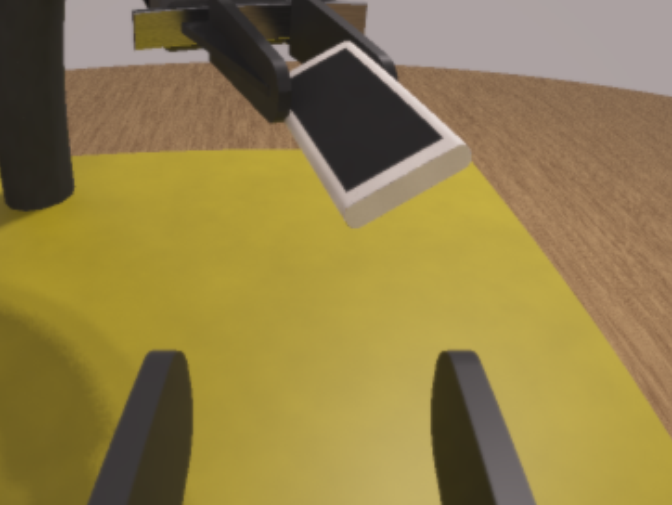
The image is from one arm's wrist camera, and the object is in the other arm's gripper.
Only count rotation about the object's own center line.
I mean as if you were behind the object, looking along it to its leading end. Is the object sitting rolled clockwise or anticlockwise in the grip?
clockwise
